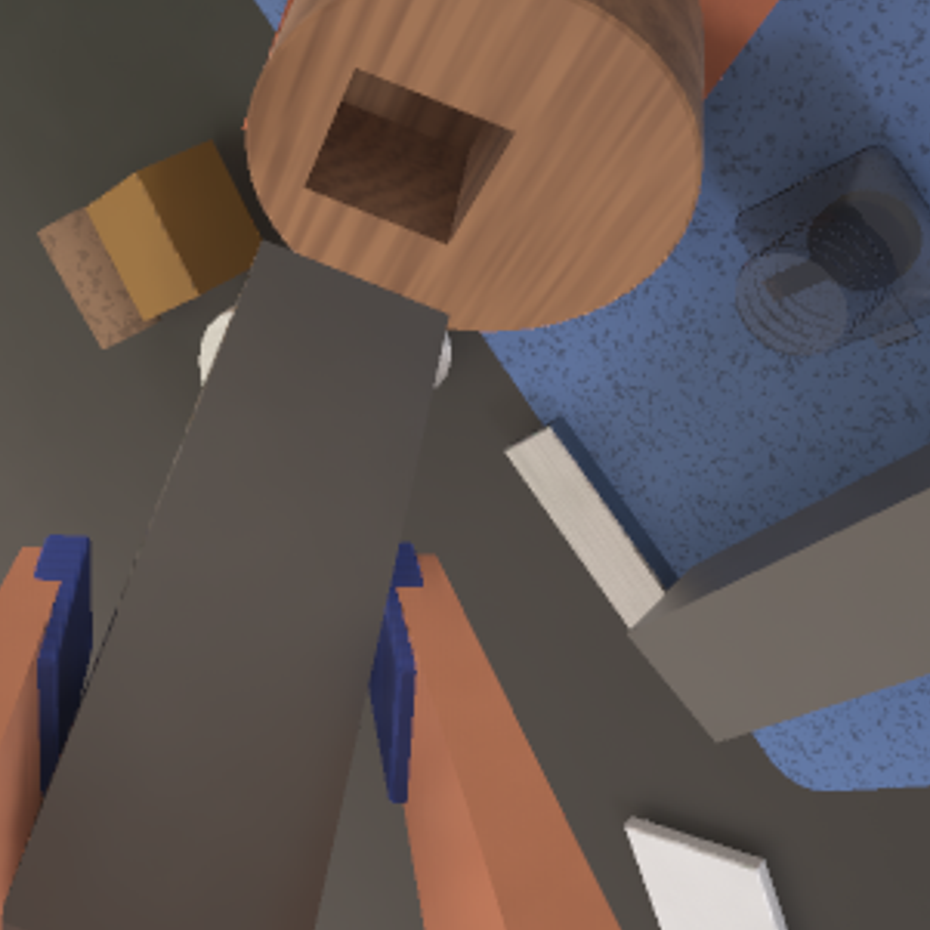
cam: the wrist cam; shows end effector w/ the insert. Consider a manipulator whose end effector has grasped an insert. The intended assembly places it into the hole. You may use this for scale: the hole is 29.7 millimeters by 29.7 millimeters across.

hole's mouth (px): (404, 161)
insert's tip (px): (326, 331)
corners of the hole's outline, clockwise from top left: (355, 67), (515, 132), (448, 245), (303, 187)
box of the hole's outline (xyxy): [303, 67, 515, 245]
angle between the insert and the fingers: 35°
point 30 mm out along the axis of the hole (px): (372, 274)
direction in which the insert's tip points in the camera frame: [0.27, -0.71, 0.64]
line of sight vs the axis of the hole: 39°
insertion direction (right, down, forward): [0.27, -0.71, 0.65]

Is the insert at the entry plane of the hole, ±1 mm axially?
no
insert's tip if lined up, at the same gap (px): (354, 338)
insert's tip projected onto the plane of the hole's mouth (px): (380, 155)

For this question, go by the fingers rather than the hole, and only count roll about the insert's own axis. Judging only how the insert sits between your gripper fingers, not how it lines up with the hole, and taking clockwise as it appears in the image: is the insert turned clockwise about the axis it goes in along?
Yes

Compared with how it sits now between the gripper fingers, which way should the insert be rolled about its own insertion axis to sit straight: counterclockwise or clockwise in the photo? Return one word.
counterclockwise

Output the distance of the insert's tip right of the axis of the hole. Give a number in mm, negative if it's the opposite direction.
-4

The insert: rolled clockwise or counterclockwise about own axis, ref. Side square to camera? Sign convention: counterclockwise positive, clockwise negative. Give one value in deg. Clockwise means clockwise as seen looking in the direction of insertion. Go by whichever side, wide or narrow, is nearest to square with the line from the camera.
-7
